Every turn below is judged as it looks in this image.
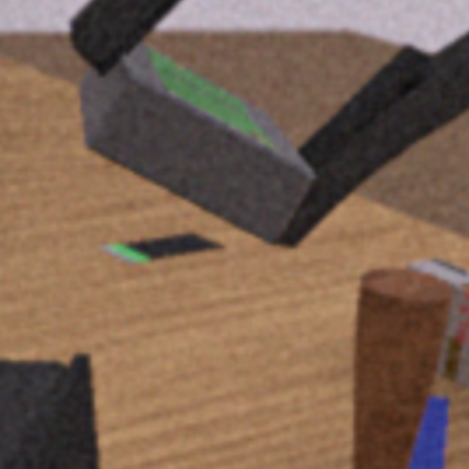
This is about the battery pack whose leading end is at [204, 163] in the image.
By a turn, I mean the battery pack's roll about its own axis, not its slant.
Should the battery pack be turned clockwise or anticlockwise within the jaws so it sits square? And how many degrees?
clockwise, 16 degrees
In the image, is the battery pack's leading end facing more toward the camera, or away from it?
toward
